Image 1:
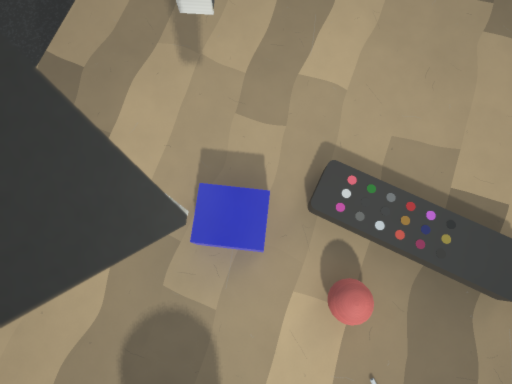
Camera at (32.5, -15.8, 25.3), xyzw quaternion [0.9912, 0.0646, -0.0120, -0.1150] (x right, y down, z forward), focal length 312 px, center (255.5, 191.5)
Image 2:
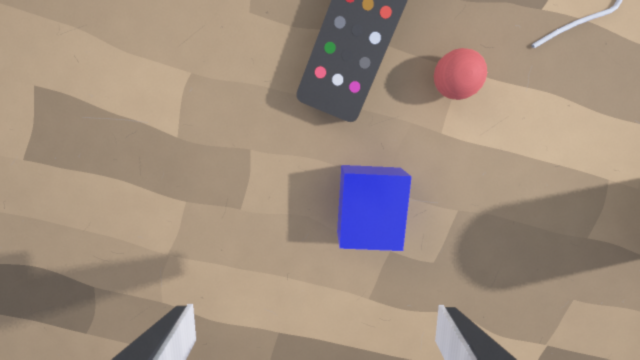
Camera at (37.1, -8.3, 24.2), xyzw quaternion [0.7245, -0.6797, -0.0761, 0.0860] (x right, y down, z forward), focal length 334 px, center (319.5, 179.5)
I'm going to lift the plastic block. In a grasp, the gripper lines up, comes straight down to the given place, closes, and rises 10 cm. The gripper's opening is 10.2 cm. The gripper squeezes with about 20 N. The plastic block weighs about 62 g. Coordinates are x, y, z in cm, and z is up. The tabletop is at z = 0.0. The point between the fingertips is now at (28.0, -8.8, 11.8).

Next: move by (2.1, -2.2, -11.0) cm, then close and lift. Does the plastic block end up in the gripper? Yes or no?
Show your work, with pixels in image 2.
Open fingertips: (278, 201) and (417, 202)
Their height above the table: 0.8 cm
Way in: clear.
The fingers overlap it by 2.1 cm from their tips.
Width at the pads: 4.3 cm
Once gripped, the pads press on it head-on.
Weight: about 62 g
Center of mass: (371, 206), 0.1 cm horizontally from the middle of where it's gripped
The pads can hold that.
Answer: Yes

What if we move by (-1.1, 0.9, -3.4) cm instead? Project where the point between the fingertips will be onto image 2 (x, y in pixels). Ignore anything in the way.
(298, 299)

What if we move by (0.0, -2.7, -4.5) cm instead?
(364, 272)

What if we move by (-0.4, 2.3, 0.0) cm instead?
(260, 327)

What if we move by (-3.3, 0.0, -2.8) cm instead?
(312, 343)
